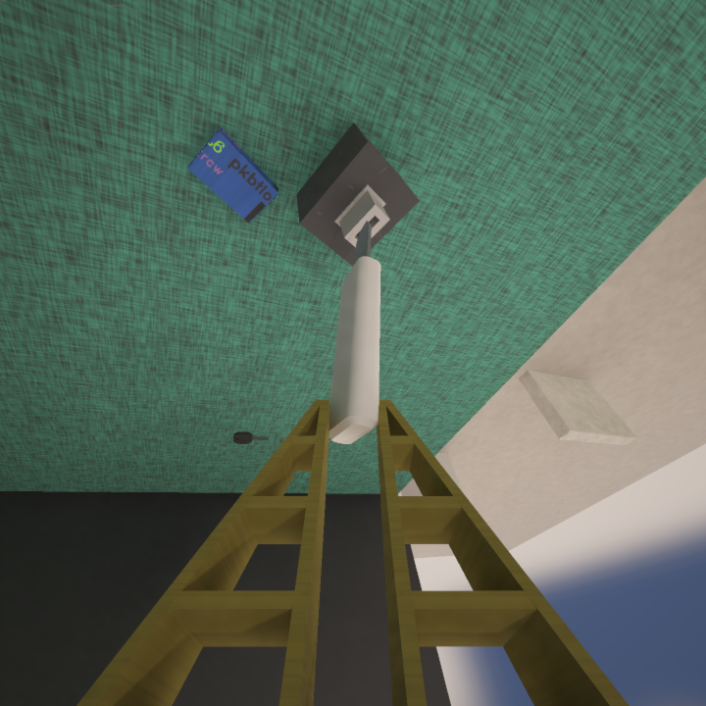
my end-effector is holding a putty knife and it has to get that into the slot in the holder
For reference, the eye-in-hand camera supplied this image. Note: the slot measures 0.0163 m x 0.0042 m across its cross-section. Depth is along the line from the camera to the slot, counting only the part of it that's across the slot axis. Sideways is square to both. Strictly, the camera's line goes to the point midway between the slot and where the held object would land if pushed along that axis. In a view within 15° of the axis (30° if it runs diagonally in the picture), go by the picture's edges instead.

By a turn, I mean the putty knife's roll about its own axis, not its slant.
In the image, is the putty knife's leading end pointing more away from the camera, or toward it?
away
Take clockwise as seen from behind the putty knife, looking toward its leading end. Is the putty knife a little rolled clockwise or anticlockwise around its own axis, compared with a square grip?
clockwise
